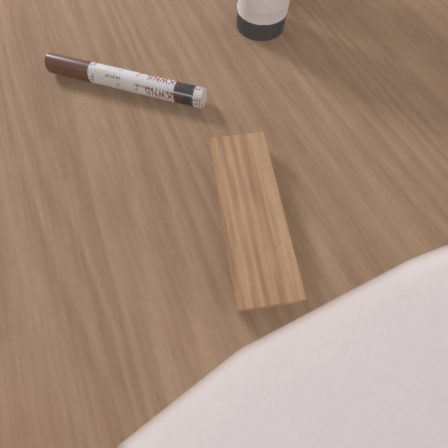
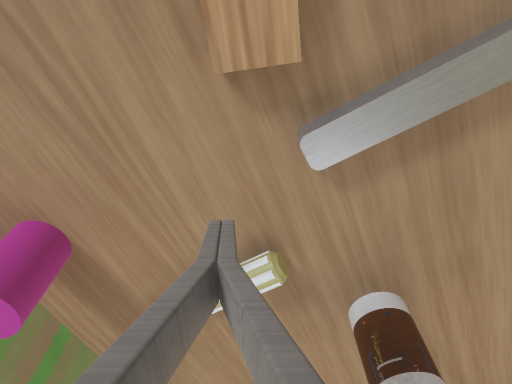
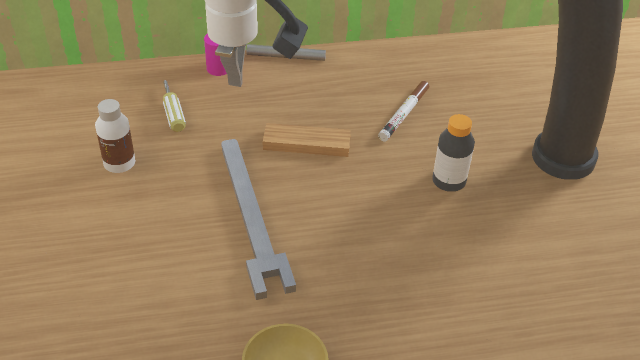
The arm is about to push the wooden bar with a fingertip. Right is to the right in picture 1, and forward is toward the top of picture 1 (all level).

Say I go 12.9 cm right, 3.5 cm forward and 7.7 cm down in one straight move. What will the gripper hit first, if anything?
The wrench
